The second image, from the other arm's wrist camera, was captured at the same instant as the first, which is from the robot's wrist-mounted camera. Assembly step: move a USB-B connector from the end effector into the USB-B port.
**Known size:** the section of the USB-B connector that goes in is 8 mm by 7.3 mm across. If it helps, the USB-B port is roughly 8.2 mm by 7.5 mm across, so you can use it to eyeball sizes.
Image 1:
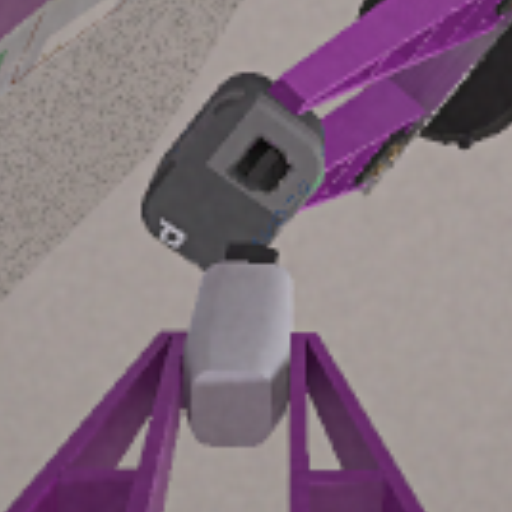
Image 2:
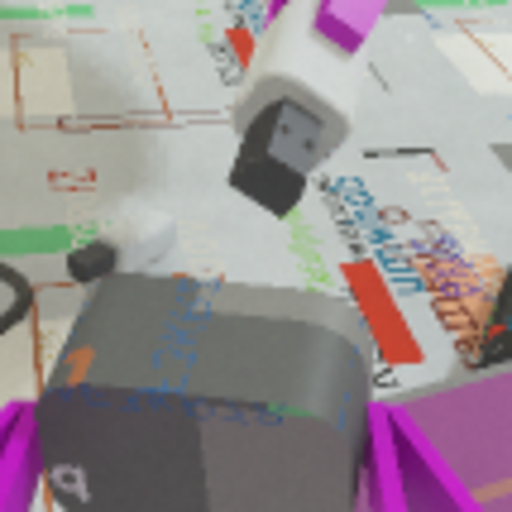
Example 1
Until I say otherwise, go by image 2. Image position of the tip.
(270, 185)
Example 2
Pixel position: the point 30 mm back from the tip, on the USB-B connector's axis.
(313, 48)
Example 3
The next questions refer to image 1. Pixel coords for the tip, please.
(252, 266)
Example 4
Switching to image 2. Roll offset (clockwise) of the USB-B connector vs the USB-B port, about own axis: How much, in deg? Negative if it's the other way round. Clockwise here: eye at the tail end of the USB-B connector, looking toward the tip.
-36
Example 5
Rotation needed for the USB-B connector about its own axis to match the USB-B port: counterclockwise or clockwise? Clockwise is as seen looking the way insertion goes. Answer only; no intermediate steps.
Clockwise
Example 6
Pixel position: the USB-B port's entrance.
(290, 348)
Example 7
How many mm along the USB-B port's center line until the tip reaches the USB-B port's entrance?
21.1 mm
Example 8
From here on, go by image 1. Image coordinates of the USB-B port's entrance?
(262, 167)
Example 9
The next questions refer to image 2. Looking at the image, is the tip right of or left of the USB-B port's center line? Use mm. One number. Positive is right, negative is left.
-7.0
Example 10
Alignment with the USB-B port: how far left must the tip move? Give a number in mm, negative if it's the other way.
-7.0
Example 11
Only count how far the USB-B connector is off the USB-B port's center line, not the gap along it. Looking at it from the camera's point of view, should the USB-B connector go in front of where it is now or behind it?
behind
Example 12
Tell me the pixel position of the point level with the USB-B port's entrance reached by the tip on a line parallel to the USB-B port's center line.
(230, 312)
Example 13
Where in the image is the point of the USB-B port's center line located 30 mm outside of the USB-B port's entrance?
(334, 172)
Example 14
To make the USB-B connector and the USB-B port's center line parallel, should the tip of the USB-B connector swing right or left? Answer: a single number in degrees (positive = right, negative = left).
0
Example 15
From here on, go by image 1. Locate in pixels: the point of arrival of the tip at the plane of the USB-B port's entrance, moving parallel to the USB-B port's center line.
(261, 210)
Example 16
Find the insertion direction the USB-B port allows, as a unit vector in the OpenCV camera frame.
[-0.03, -0.28, 0.96]
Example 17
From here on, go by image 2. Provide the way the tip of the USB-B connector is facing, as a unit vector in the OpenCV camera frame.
[-0.15, 0.58, -0.80]
